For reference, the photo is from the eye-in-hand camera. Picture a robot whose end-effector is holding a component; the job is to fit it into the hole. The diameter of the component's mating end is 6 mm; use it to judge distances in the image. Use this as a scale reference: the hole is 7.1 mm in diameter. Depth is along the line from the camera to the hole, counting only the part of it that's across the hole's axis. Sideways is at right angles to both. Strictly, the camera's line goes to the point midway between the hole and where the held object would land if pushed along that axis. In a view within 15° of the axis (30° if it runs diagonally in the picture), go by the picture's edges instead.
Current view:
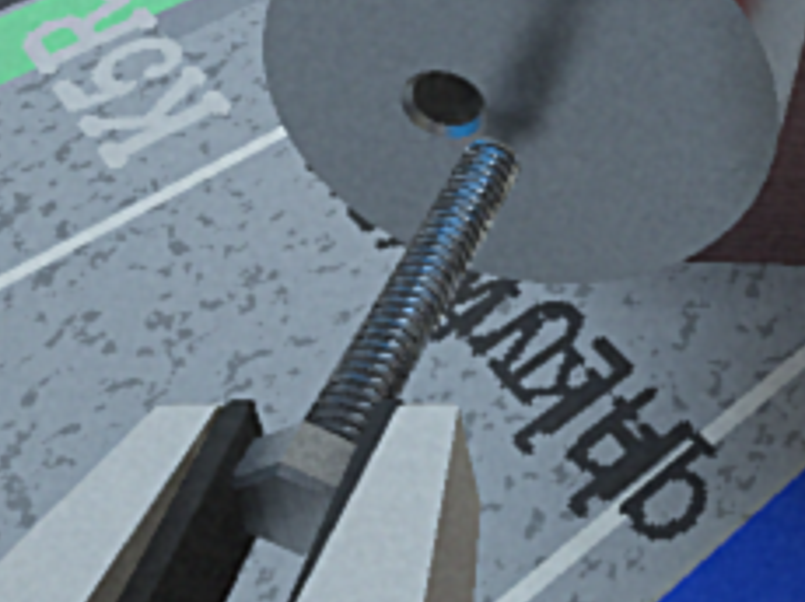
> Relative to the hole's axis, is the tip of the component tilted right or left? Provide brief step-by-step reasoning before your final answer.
Tip at (493, 159)
30 mm back along its center line: (337, 434)
If it were straight, that would be at (357, 436)
The difference has a component of 18.7 px left
At about 12.65 px/mm, that's 18.7 / 12.65 = 1.5 mm
Its rear end leans asin(1.5 / 30) = 3° that way, so its tip points right
Final answer: right
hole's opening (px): (444, 104)
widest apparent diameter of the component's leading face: 59 px
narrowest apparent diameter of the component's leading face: 41 px
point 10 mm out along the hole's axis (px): (401, 180)
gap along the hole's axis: 2.6 mm
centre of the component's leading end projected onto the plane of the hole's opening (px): (503, 140)
